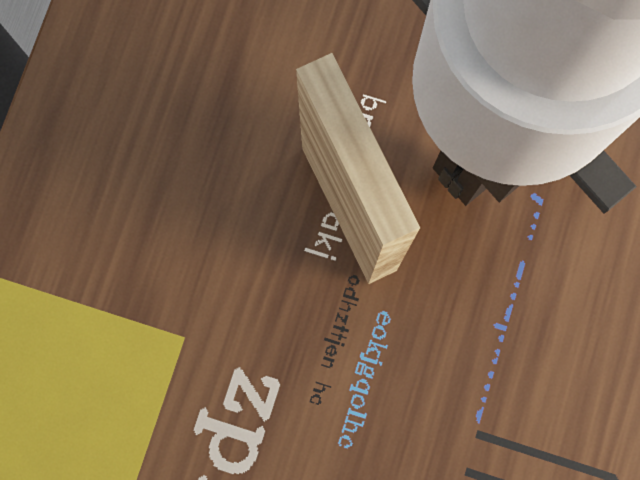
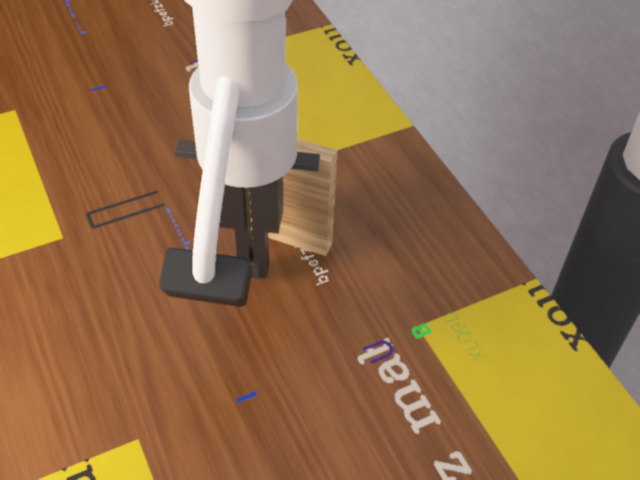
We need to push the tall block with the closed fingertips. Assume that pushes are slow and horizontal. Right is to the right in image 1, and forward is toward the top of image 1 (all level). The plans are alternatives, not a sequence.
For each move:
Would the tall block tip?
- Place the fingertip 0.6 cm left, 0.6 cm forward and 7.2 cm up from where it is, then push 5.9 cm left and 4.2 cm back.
Yes.
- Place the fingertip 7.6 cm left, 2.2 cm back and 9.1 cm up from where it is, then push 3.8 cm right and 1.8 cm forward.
Yes.
